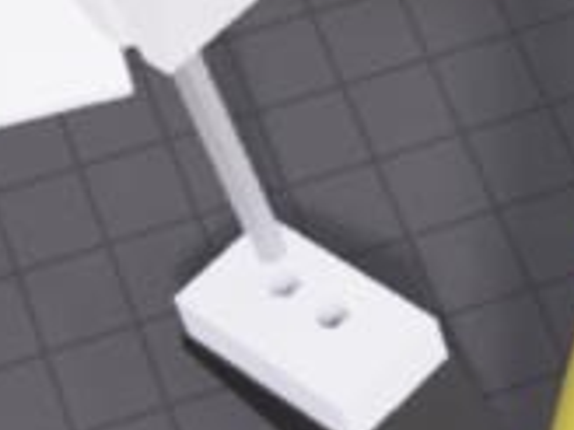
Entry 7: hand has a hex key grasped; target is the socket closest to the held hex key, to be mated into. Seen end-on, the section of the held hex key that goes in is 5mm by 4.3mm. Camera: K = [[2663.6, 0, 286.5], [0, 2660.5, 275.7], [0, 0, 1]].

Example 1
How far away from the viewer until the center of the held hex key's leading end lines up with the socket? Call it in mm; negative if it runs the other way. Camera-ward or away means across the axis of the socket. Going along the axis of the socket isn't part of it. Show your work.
Leading end at (272, 252), socket at (284, 284)
Gap along the axis ≈ 7.2 mm
Pushed straight in, it lands at (284, 284)
Its miss has a component of 0.3 px away from the viewer
Scale that way ≈ 5.04 px/mm
Offset = 0.3 / 5.04 = 0.1 mm
=> -0.1
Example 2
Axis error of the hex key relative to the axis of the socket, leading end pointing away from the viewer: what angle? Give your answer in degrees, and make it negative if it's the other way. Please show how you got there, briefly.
If it were straight, the hex key would be seen about 43° from end-on
It's seen about 41° from end-on
Its tail end leans 43 - 41 = 2° toward the viewer, so its leading end points away from the viewer
=> 2
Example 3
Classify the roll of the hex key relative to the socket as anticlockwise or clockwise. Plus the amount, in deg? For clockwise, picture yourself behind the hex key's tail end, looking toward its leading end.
Hard to tell from this view: probably between 27° clockwise and 6° anticlockwise. I'd look again from closer, or from another side.
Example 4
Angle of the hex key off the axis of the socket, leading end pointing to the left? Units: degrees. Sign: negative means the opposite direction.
-3
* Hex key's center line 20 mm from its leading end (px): (233, 166)
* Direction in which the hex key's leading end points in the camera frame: [0.27, 0.59, 0.76]
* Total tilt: 3°
